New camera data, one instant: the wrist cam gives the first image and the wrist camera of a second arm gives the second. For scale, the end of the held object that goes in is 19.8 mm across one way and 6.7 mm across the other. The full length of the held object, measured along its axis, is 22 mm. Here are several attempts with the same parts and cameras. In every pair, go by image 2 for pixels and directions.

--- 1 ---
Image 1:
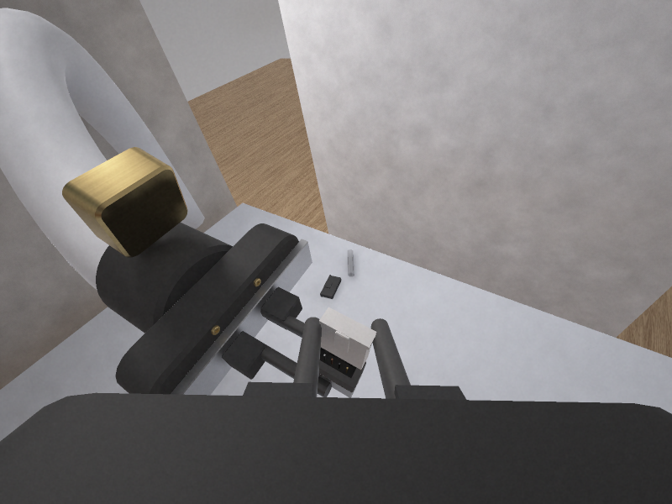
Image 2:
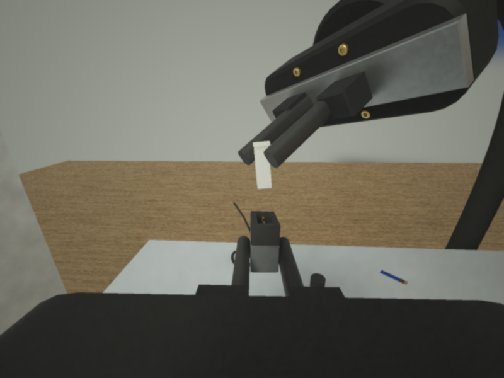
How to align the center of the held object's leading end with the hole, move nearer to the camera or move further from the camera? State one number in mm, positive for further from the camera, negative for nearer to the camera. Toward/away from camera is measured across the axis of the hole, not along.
-3.3
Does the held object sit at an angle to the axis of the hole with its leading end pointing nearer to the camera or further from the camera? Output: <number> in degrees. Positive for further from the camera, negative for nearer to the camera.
+3
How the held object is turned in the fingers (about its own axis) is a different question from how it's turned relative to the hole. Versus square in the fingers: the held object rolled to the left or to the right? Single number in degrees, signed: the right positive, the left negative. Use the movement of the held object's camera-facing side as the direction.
-29
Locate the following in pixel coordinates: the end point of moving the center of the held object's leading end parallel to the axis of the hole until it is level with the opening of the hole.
(262, 215)
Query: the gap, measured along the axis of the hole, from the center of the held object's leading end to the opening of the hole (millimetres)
16.6

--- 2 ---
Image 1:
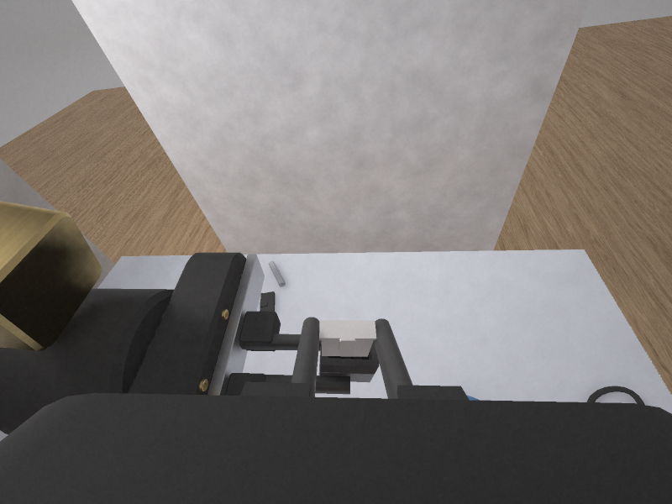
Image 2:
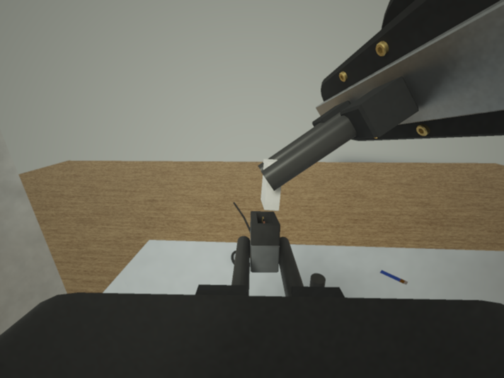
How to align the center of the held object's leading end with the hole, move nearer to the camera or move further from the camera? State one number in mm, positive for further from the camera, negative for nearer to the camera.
+3.0
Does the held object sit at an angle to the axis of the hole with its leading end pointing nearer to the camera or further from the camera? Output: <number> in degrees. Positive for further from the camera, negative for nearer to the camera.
+2
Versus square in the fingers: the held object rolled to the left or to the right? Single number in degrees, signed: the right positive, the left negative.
+1
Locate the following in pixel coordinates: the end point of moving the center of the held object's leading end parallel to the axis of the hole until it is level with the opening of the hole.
(268, 219)
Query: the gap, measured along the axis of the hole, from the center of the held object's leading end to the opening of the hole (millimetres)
7.4

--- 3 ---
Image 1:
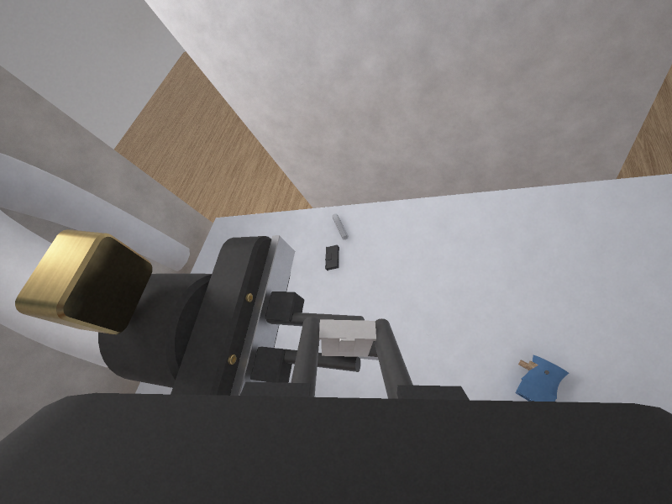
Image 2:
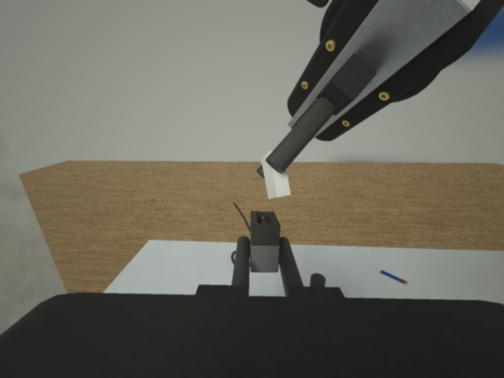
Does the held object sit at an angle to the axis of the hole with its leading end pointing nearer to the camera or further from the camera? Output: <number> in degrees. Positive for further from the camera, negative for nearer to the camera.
-12
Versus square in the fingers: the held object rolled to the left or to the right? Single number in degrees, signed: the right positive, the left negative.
0
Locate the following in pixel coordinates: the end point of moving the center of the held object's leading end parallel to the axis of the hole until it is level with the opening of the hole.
(278, 217)
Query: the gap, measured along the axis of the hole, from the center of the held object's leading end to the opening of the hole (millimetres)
10.7

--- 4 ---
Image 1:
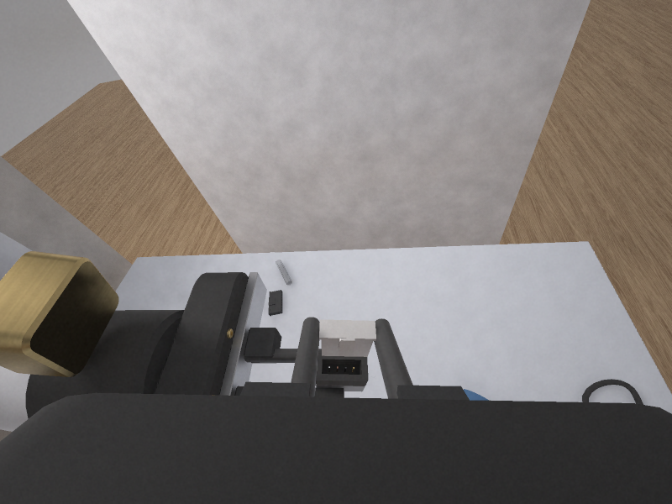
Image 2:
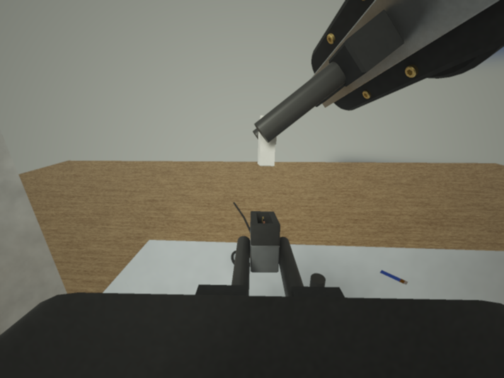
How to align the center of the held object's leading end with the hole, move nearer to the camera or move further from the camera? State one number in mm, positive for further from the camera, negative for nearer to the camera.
0.0
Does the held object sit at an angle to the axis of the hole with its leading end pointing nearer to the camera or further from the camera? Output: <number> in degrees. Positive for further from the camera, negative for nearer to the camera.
0
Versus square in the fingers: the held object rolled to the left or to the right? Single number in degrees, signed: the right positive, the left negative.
0
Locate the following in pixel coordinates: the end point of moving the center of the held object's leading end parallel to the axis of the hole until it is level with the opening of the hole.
(263, 217)
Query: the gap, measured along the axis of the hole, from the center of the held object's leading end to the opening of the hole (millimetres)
27.2
